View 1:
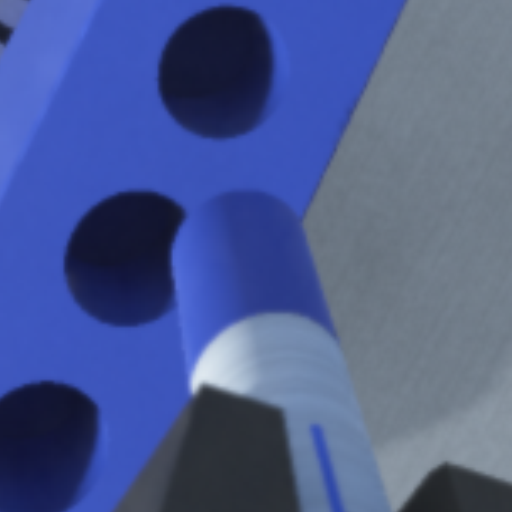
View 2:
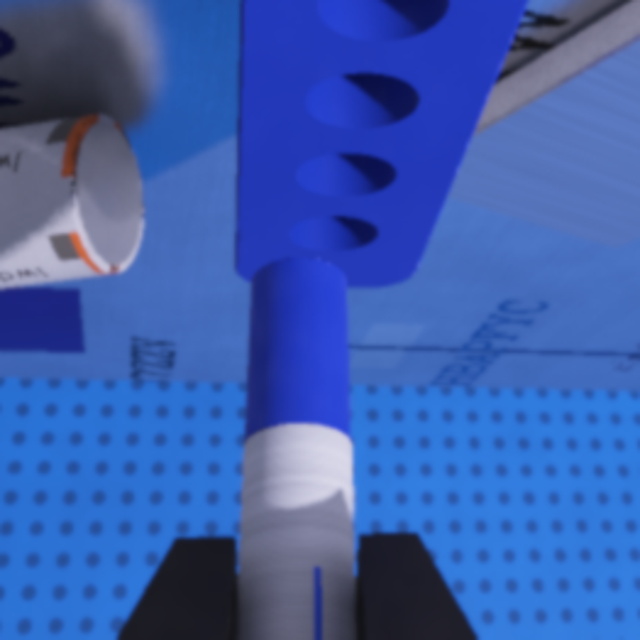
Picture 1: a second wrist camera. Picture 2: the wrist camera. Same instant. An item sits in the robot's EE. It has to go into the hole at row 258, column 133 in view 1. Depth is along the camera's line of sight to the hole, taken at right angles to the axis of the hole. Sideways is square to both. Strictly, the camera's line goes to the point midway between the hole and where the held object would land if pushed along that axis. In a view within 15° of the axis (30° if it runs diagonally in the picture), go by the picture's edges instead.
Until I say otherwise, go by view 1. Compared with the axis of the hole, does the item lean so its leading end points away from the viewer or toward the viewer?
Toward
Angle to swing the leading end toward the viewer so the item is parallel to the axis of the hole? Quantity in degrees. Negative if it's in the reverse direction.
-7
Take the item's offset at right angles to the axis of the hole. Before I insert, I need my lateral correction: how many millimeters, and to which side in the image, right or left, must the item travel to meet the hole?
7.6 mm, left
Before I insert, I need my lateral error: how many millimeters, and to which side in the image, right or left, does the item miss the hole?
7.6 mm, right
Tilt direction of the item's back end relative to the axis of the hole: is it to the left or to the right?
Left
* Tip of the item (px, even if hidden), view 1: [239, 250]
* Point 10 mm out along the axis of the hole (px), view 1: [149, 298]
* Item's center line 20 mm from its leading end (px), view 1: [272, 396]
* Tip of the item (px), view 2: [299, 280]
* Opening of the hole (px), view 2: [346, 175]
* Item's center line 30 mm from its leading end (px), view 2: [296, 569]
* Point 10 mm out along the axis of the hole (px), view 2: [348, 262]
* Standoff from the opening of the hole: 10.0 mm
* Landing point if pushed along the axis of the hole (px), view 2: [299, 196]
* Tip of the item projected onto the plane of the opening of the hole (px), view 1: [216, 214]
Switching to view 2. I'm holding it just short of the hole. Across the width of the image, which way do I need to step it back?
To the right.
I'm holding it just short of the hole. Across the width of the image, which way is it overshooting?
To the left.
